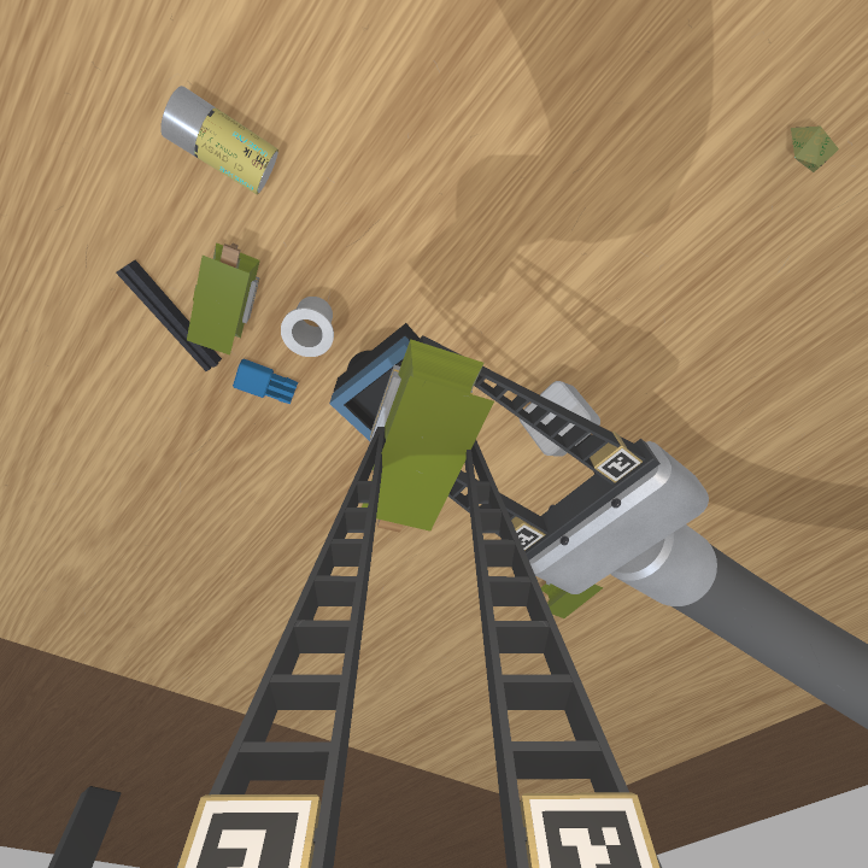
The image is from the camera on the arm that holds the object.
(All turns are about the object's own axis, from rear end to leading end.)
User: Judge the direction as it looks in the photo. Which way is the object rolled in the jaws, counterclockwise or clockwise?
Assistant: Clockwise

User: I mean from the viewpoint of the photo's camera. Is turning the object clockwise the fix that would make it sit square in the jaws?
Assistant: No

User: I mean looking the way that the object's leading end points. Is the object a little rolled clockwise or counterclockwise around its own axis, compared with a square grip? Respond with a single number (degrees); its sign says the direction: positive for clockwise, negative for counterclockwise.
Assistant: 19

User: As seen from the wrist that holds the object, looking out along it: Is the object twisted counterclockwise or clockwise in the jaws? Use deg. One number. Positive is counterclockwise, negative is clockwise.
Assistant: -19
